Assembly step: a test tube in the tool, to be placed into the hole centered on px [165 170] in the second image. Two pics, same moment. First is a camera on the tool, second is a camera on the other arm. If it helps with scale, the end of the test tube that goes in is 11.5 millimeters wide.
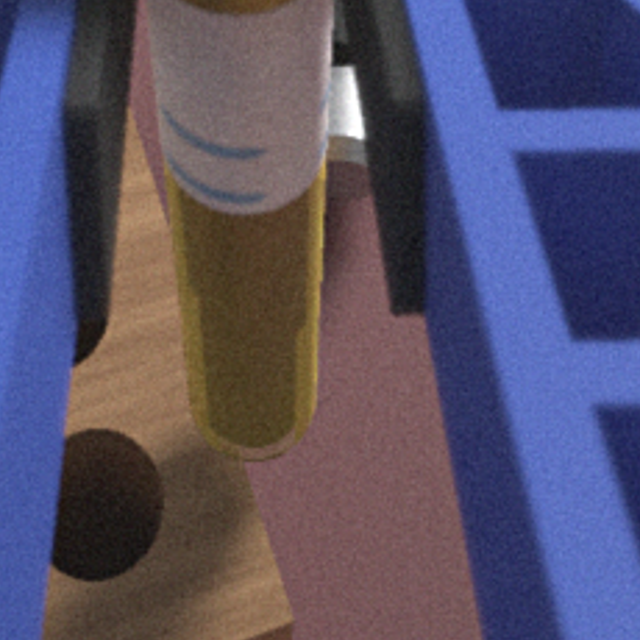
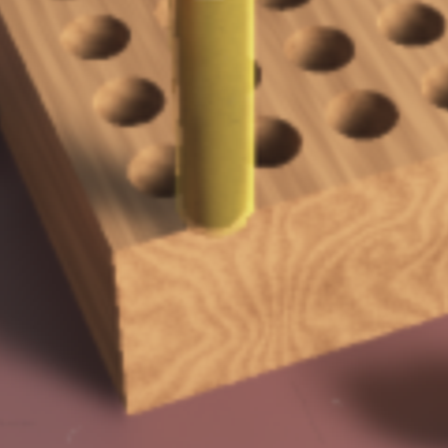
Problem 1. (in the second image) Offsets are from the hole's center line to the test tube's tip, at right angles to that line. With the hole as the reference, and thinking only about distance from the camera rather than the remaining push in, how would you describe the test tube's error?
Closer to the camera than the target
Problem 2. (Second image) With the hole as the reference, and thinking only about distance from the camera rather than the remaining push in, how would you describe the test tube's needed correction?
Further from the camera
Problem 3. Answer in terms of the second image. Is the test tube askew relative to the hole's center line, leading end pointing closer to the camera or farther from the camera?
closer
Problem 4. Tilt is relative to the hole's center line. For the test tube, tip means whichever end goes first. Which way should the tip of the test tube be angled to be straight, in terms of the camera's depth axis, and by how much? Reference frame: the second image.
Away from the camera, 1.9°
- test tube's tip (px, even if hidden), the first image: [252, 396]
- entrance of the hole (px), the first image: [95, 502]
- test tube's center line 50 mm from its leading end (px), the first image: [242, 109]
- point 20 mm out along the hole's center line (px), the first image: [83, 416]
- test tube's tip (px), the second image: [215, 213]
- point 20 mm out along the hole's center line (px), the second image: [161, 79]
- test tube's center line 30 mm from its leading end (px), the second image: [211, 64]
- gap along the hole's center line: 4.4 mm
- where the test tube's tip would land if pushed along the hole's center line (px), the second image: [215, 232]
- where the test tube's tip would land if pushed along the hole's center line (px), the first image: [251, 415]
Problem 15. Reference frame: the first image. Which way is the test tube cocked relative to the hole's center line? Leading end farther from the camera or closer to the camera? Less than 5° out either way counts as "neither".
neither
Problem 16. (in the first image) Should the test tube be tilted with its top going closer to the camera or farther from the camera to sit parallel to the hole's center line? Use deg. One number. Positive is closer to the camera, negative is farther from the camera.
0.0
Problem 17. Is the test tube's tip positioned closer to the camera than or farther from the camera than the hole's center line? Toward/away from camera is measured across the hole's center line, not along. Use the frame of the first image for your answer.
farther
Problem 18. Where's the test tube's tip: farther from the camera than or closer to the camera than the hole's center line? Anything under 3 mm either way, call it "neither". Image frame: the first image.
farther
